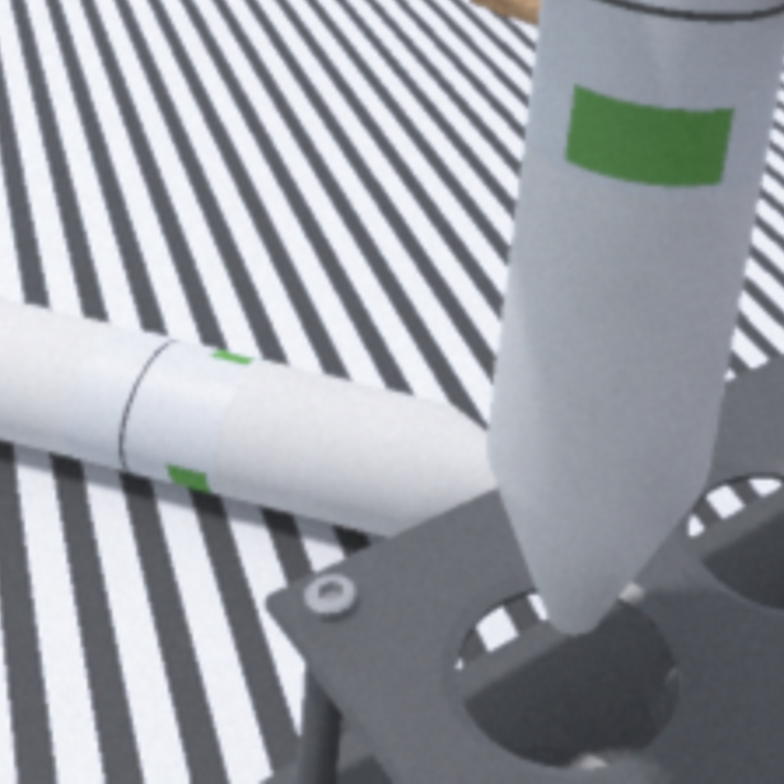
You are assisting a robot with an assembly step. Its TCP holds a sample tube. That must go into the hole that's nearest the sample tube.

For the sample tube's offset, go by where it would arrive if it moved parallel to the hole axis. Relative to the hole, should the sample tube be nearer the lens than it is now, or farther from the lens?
Farther
